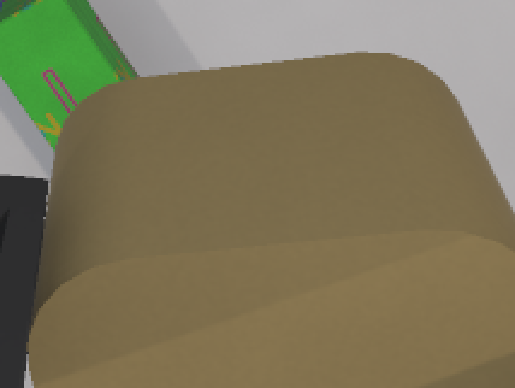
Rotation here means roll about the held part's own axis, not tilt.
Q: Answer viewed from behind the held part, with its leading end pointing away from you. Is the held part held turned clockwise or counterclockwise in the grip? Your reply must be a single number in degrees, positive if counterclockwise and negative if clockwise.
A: 15.7

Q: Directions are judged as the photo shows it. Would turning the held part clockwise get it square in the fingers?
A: Yes

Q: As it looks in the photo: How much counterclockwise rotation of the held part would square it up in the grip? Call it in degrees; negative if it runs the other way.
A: -15.7

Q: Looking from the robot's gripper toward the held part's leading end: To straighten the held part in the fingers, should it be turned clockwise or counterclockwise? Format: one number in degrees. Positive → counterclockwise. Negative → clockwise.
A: -15.7
